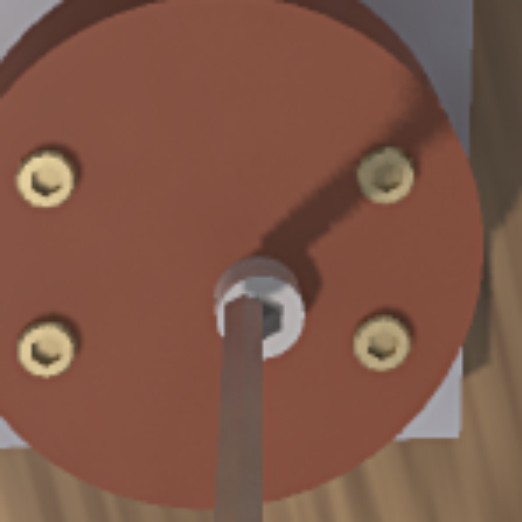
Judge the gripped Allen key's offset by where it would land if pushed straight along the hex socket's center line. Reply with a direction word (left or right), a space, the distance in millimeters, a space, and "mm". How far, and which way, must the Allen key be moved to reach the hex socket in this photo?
right 1.4 mm
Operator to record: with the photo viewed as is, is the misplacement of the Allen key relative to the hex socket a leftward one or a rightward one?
Leftward
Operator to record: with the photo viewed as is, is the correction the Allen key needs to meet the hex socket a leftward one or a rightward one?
Rightward
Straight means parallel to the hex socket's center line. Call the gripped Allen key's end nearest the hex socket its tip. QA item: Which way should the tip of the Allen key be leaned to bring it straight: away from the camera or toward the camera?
The tip should be leaned 2° toward the camera.
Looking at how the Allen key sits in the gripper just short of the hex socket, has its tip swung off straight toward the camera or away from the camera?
Its tip has swung 2° away from the camera.
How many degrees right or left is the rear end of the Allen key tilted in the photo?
4° left.
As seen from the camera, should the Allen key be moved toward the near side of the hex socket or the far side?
far
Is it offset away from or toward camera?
Toward
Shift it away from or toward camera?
Away
